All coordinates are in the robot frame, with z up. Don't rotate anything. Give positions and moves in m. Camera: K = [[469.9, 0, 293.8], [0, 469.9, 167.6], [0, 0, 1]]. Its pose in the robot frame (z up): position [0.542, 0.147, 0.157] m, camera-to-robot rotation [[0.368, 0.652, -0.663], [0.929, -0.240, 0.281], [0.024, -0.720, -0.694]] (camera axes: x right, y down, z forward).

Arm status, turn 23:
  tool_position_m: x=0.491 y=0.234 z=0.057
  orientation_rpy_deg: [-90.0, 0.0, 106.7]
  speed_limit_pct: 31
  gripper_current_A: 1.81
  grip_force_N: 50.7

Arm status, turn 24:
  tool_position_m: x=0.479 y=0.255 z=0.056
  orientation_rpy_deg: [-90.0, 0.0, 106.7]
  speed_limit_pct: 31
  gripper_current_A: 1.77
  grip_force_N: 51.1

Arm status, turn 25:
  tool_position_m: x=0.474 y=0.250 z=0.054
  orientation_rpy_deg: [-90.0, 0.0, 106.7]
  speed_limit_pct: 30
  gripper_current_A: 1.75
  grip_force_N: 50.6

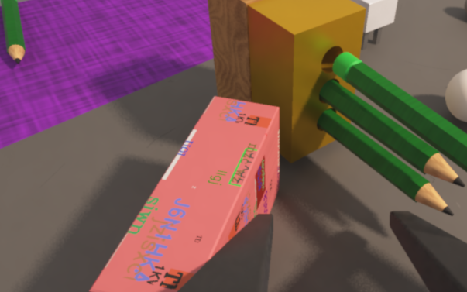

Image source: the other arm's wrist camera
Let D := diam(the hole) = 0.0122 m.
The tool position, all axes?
x=0.474 y=0.250 z=0.054

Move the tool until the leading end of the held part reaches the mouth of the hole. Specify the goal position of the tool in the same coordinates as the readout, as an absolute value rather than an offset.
x=0.472 y=0.247 z=0.055

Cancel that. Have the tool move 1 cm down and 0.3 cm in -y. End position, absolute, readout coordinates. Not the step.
x=0.474 y=0.247 z=0.044

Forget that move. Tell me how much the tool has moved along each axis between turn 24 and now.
x=-0.005 y=-0.005 z=-0.002
